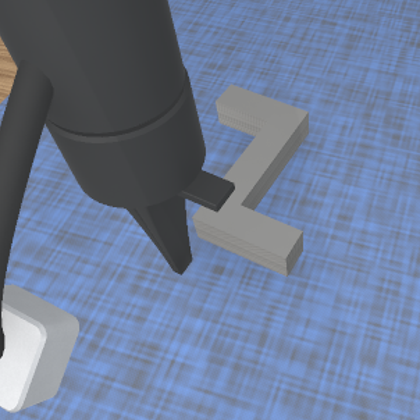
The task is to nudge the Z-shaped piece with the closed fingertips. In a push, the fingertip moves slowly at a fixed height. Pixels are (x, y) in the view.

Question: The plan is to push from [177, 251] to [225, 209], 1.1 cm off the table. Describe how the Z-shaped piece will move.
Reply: It slides along with almost no turn.
